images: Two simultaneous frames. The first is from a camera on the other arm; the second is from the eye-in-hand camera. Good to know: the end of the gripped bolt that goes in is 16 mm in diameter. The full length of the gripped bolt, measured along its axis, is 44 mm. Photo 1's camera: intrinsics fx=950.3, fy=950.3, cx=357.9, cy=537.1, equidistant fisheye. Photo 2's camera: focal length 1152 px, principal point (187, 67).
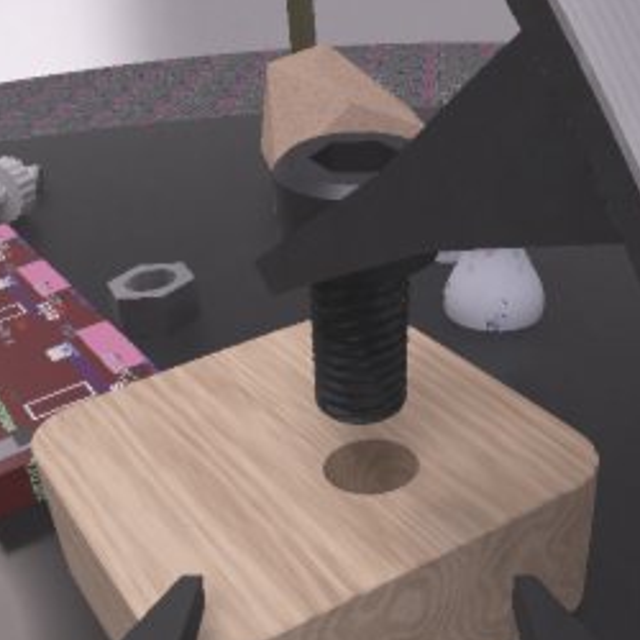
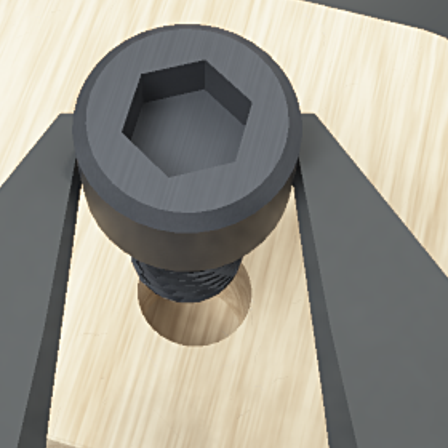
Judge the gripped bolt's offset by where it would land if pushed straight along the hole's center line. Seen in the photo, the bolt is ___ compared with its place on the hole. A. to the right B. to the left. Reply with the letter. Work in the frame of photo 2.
B
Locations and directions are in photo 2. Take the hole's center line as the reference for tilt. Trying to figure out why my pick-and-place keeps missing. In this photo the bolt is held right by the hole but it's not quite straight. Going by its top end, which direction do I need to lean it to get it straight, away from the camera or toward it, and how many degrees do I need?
Away from the camera, 5°
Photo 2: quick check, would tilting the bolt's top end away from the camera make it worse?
no
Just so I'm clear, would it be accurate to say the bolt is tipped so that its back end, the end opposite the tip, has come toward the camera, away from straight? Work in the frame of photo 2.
Yes
